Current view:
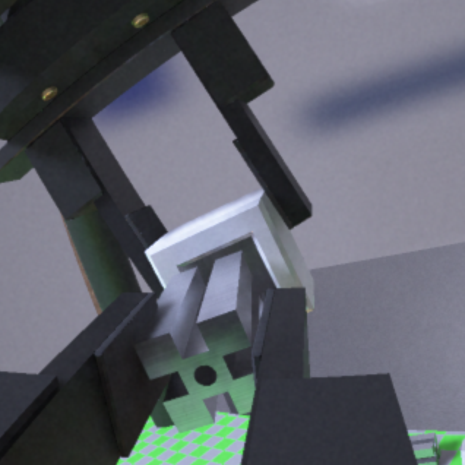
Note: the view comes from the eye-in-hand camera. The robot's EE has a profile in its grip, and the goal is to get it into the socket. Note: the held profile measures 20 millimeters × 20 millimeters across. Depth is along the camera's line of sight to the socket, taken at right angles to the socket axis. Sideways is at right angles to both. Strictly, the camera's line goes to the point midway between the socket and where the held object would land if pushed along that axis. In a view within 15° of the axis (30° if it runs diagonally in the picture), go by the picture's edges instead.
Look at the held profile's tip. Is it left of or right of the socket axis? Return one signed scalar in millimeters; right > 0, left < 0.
-2
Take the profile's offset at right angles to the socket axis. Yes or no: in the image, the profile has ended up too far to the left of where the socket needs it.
Yes
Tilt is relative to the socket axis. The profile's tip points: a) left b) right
a
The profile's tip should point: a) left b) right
b
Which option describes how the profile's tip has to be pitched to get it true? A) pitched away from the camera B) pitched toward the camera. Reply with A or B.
B
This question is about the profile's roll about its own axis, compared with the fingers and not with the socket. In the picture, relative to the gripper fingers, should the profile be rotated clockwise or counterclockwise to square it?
It should be rotated clockwise.
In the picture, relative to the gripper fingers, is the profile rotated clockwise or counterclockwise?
It's rotated counterclockwise.
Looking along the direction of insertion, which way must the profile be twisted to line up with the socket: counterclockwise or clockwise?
counterclockwise
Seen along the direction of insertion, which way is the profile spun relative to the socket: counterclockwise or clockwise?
It's spun clockwise.
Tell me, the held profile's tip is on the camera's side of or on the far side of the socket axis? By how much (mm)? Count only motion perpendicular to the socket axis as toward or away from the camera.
Far side, 3 mm
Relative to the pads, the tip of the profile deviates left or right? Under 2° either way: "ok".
Left
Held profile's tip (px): (220, 297)
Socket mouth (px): (233, 286)
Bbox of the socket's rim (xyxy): [181, 236, 284, 333]
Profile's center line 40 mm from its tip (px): (207, 363)
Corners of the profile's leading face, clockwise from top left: (172, 276), (241, 250), (268, 317), (200, 341)
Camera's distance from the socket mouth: 13.4 cm
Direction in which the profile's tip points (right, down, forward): [-0.13, -0.19, 0.97]
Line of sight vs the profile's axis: 19°
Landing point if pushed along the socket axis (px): (222, 293)
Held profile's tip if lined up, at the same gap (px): (231, 290)
